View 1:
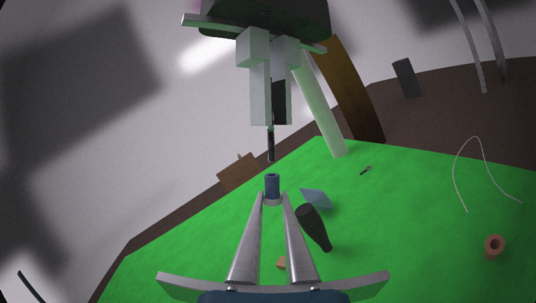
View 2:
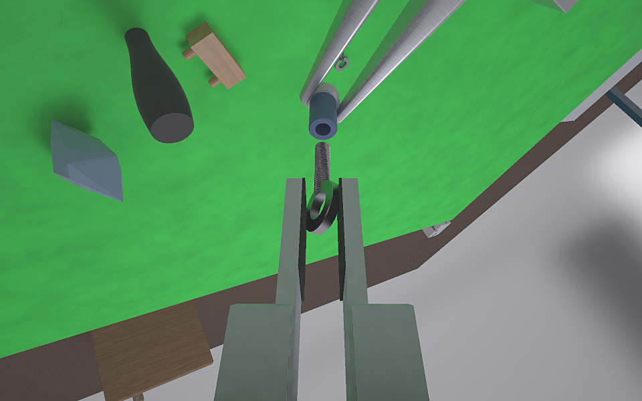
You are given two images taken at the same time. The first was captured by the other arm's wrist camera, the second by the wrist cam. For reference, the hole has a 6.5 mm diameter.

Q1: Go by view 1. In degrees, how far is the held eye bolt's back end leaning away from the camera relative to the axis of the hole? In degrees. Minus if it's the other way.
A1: 0
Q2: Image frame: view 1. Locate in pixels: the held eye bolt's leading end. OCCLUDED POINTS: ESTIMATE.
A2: (271, 161)
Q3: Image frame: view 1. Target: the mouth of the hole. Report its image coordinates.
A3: (271, 174)
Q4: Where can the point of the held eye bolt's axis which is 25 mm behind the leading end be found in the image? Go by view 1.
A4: (270, 128)
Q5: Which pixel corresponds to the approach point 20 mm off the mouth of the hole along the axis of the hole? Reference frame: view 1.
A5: (271, 149)
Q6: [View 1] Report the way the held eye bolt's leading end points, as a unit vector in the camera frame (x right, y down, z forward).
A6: [0.03, 0.99, 0.16]
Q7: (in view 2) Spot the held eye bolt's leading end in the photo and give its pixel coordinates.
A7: (322, 146)
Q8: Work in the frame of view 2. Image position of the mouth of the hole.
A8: (323, 129)
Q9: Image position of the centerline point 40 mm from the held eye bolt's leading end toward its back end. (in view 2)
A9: (322, 227)
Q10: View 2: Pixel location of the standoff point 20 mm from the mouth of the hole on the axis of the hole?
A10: (323, 162)
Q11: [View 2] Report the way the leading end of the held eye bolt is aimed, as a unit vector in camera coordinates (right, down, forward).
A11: [0.00, -0.75, 0.66]
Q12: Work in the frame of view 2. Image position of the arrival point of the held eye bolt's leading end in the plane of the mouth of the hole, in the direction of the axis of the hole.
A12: (322, 129)
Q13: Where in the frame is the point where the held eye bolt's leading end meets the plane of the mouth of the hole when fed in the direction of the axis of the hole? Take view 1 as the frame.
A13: (272, 174)
